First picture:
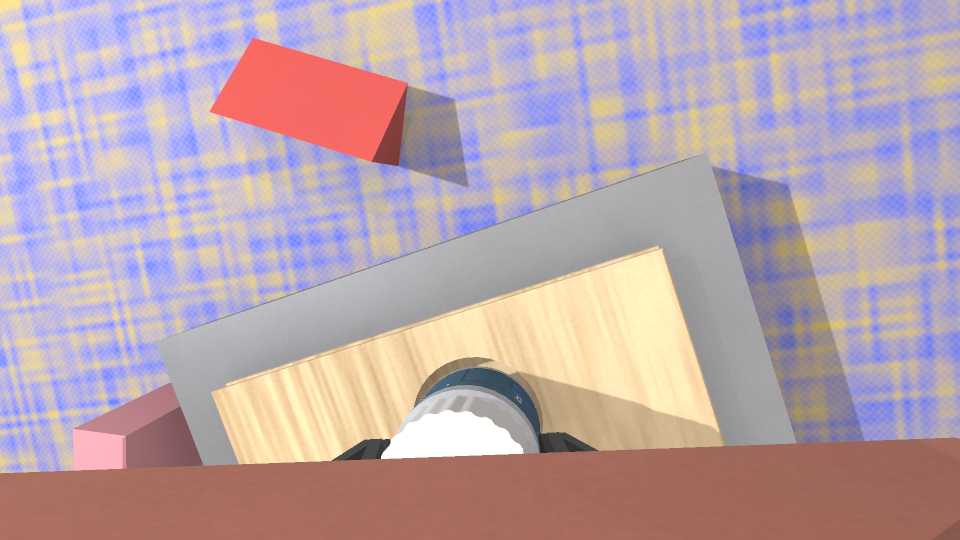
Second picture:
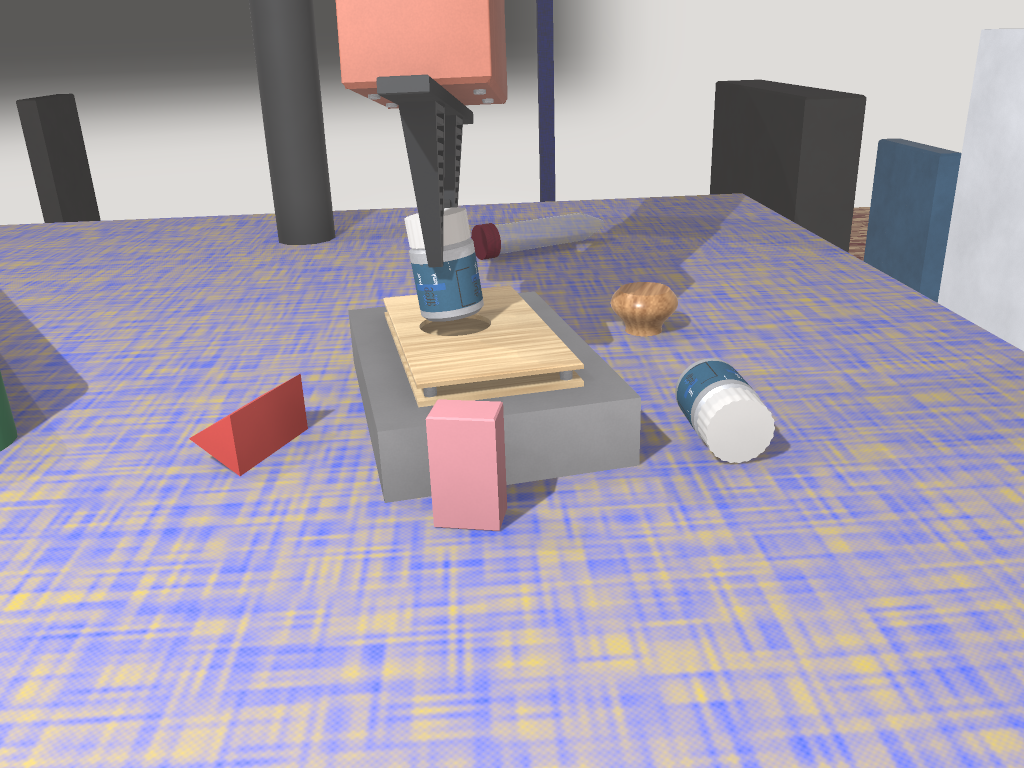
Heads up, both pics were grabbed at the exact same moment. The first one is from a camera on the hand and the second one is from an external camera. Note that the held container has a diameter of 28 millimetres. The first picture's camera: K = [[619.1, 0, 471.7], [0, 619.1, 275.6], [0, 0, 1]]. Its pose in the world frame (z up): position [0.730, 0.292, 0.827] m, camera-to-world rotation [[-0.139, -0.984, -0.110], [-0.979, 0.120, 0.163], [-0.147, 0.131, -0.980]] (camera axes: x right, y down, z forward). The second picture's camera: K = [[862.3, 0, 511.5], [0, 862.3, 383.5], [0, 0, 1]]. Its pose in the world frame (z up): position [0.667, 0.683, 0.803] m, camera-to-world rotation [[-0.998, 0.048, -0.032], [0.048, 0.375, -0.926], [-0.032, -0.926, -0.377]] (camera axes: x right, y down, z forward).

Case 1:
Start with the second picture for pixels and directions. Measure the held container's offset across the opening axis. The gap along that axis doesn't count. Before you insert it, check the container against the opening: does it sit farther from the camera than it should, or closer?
Farther
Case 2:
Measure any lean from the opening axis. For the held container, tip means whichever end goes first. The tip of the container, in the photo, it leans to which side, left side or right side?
right
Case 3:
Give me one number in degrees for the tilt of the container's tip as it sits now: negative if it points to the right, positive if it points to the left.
-6.6°
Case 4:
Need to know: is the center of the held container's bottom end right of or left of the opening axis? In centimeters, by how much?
0.06 cm left
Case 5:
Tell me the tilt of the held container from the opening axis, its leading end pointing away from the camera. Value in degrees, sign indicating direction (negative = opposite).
-3.5
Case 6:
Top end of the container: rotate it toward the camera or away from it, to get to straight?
Toward
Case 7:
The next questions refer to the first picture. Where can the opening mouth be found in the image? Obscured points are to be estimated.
(477, 420)
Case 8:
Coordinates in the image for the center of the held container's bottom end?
(479, 424)
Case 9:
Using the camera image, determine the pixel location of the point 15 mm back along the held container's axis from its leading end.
(473, 442)
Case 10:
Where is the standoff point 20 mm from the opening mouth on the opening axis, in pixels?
(463, 455)
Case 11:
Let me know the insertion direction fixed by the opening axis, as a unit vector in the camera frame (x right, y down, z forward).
[0.15, -0.13, 0.98]
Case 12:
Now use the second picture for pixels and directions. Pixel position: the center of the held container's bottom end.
(453, 313)
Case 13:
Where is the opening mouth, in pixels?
(455, 324)
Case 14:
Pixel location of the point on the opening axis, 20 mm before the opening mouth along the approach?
(452, 280)
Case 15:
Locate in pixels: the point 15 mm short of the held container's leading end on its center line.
(447, 280)
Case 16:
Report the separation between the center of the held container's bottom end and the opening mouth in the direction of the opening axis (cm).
0.45
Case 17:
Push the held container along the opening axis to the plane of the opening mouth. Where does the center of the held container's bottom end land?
(453, 323)
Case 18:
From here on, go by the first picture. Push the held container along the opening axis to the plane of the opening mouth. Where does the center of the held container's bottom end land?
(482, 417)
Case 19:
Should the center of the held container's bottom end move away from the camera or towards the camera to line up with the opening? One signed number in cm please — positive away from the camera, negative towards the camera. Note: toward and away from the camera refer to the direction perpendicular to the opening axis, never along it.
0.13
